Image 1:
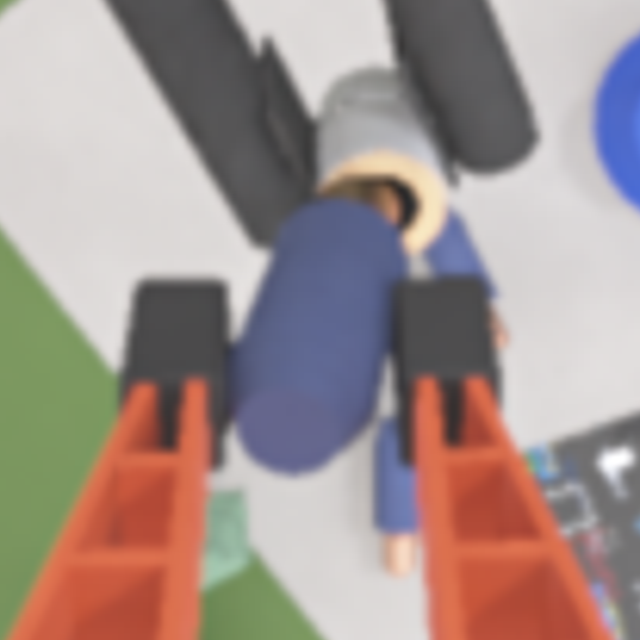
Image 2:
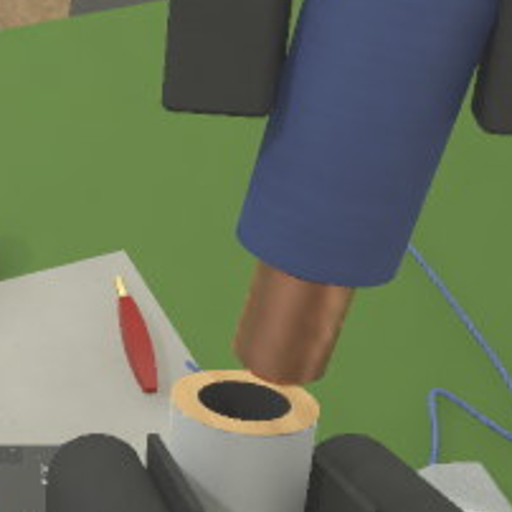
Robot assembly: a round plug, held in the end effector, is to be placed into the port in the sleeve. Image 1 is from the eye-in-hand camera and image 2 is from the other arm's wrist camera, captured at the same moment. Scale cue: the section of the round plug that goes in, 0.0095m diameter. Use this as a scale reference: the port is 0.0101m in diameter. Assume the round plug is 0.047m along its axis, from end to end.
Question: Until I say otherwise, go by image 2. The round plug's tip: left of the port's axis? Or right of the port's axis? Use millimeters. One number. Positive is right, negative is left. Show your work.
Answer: Leading end at (274, 368), port at (243, 400)
Gap along the axis ≈ 6.5 mm
Pushed straight in, it lands at (267, 424)
Its miss has a component of 26.5 px right
Scale that way ≈ 9.66 px/mm
Offset = 26.5 / 9.66 = 2.7 mm
So: 2.7

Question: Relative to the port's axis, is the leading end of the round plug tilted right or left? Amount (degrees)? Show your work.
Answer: Leading end at (274, 368)
30 mm back along its center line: (368, 91)
If it were straight, that would be at (311, 77)
The difference has a component of 57.2 px right
At about 11.62 px/mm, that's 57.2 / 11.62 = 4.9 mm
Its tail end leans asin(4.9 / 30) = 9° that way, so its leading end points left
So: left, 9°

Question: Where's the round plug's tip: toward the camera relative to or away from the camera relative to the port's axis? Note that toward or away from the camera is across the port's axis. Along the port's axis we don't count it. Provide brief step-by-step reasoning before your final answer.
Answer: Image 2: leading end at (274, 368), port at (243, 400)
Image 1: leading end at (359, 203), port at (381, 207)
Let g be the gap along the axis, d the offset away from image 2's camera, and s the offset to the right in image 2
s ≈ 2.7 mm
In image 2 it looks 3.7 mm out along the axis: 0.9 g + 0.43 d - 0.01 s = 3.7
In image 1 it looks -0.7 mm out along the axis: 0.54 g + 0.84 d - 0.02 s = -0.7
Solving: g = 6.5 mm, d = -5.0 mm
So: toward

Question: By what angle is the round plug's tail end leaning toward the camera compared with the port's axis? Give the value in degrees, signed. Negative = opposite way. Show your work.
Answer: If it were straight, the round plug would be seen about 66° from end-on
It's seen about 61° from end-on
Its tail end leans 66 - 61 = 5° toward the camera, so its leading end points away from the camera
So: 5
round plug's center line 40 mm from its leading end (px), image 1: (300, 391)
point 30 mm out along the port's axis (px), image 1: (392, 357)
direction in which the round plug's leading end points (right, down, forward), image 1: [0.10, -0.42, 0.90]
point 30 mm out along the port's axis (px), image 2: (274, 133)
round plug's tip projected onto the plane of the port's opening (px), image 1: (358, 175)
